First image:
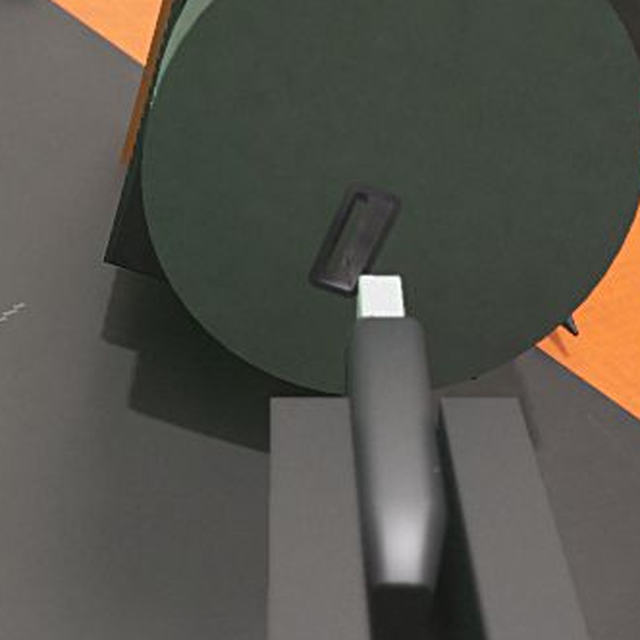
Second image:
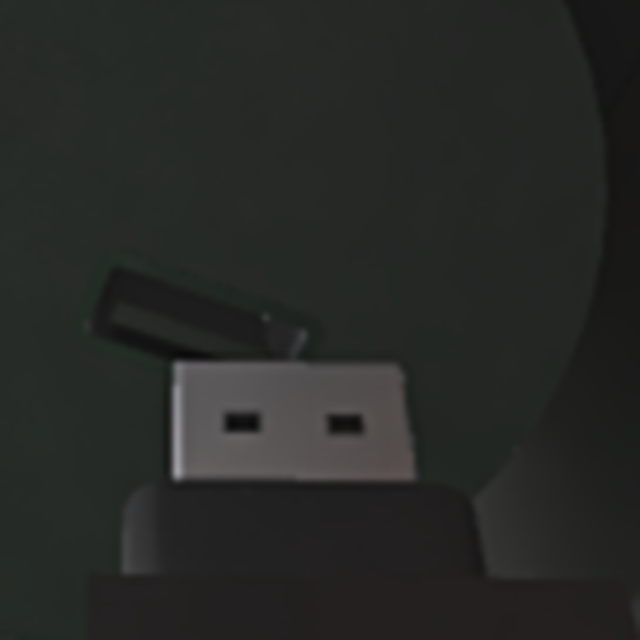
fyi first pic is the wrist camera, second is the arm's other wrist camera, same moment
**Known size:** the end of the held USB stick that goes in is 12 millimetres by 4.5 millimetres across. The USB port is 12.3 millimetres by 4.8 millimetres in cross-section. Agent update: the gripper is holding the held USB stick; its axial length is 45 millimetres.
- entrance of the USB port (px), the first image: [353, 242]
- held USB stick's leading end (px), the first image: [376, 322]
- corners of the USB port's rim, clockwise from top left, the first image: [355, 189], [394, 203], [351, 291], [315, 279]
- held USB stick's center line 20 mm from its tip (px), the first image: [383, 432]
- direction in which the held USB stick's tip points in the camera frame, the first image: [0.04, -0.68, 0.73]
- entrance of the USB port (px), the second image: [196, 331]
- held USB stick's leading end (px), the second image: [285, 395]
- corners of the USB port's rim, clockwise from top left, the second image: [113, 263], [309, 331], [275, 396], [84, 332]
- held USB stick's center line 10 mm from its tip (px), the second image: [294, 510]
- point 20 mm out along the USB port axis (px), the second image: [210, 537]
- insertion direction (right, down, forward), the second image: [0.00, -0.69, 0.72]
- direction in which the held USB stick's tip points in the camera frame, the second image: [0.01, -0.72, 0.69]
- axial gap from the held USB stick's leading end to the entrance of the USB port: 10 mm
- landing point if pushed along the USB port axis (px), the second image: [273, 298]
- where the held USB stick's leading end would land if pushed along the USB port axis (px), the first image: [370, 275]

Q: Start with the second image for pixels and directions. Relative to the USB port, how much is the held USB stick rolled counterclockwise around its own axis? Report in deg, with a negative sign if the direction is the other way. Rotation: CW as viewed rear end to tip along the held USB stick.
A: +20

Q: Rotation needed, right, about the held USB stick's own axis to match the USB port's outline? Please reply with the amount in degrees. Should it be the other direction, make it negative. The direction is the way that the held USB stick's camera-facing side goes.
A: +20

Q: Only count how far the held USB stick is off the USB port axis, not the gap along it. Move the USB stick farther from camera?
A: Yes

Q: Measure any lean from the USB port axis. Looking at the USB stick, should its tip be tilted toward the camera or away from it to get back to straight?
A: away

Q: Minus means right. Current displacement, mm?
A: -5 mm

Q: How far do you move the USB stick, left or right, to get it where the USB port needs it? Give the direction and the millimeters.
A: 5 mm left

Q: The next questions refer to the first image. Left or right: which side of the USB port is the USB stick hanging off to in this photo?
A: right

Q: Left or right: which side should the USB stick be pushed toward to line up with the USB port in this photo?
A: left
